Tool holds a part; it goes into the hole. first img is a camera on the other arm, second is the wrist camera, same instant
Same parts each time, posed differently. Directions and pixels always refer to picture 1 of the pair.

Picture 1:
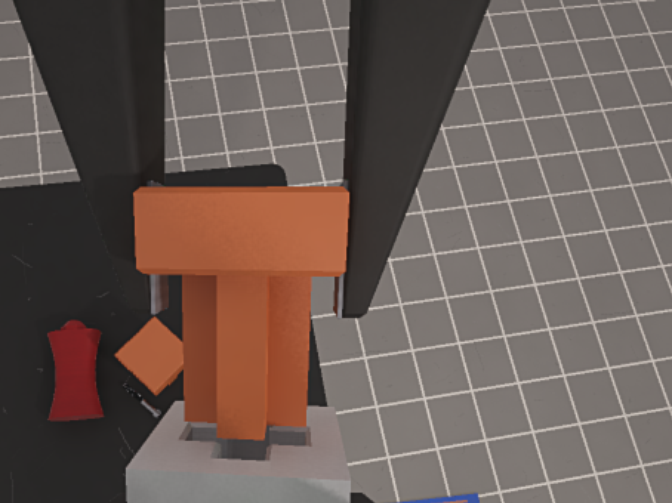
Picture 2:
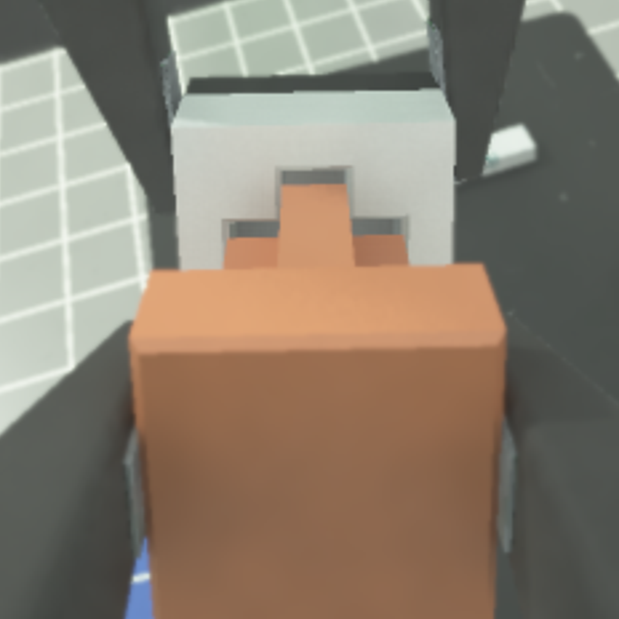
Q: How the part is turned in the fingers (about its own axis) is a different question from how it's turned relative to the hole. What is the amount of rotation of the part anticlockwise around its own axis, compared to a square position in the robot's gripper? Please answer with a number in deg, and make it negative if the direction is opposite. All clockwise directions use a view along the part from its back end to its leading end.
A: 0
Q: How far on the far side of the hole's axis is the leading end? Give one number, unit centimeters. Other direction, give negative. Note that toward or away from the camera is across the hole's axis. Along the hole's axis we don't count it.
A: 0.0
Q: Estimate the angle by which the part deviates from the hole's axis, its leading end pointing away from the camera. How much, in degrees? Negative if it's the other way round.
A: 0
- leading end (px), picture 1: x=246, y=416
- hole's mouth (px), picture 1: x=246, y=433

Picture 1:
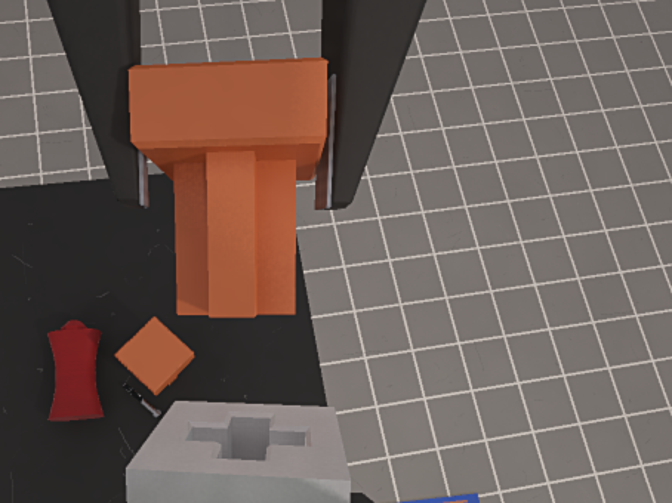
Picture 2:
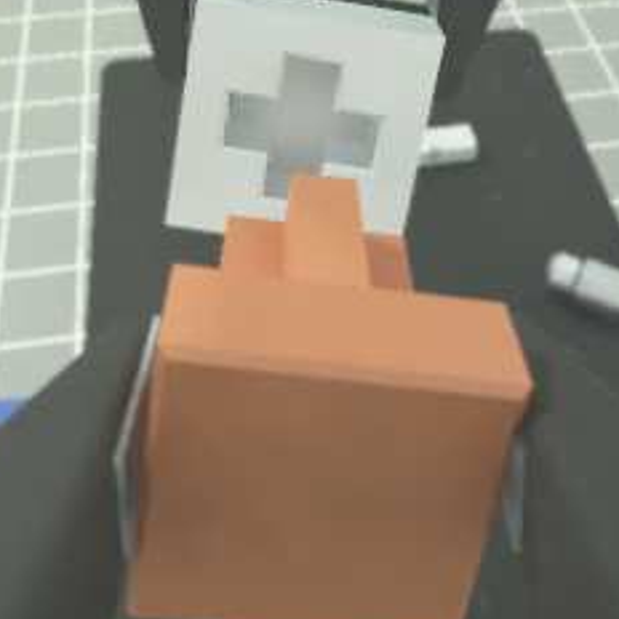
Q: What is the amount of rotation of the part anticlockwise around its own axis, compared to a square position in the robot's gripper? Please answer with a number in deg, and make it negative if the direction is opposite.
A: -10
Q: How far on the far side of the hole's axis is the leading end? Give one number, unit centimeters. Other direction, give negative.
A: 0.8
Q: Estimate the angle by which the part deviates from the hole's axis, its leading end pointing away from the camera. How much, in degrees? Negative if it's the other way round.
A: -5
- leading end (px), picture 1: x=237, y=313
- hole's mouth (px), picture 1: x=246, y=433

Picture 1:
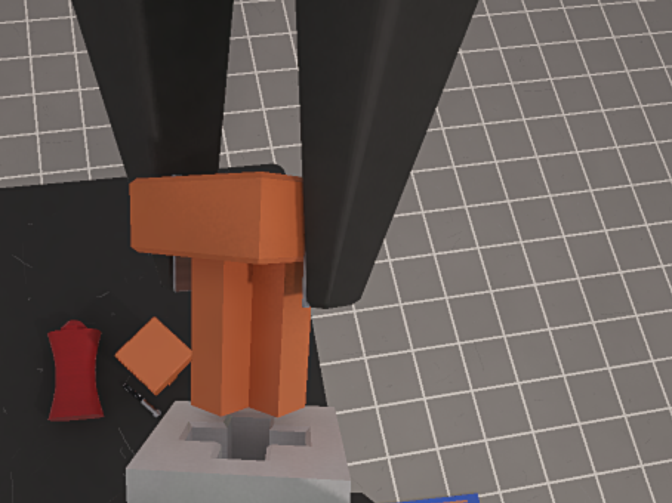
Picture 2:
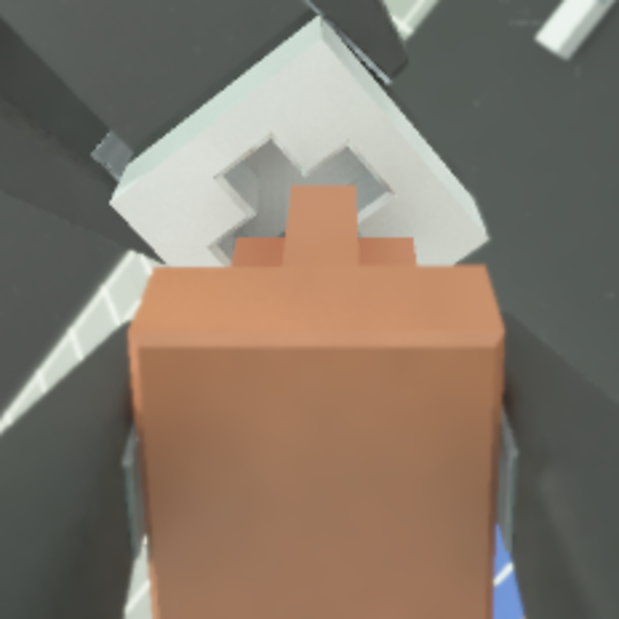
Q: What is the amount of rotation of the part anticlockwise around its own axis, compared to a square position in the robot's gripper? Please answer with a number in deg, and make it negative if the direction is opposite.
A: 0
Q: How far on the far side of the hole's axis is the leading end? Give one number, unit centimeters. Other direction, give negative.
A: 0.5
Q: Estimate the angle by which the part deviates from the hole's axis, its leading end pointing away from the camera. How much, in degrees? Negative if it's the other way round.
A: 2
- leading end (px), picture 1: x=247, y=397
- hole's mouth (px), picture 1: x=246, y=433
